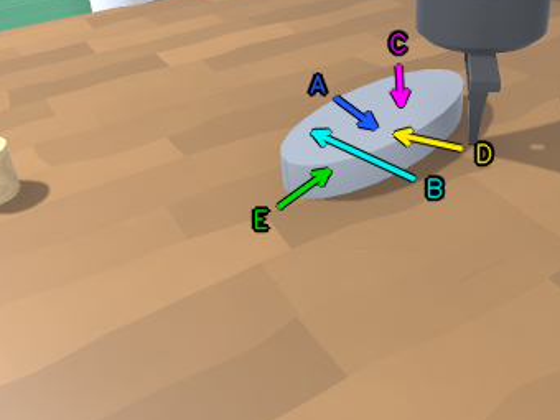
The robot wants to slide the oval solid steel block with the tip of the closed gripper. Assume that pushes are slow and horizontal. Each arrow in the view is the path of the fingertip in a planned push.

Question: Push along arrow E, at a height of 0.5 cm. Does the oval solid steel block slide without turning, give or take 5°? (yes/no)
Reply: yes

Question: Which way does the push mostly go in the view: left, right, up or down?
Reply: right

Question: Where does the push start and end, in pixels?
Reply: From (279, 206) to (327, 171)
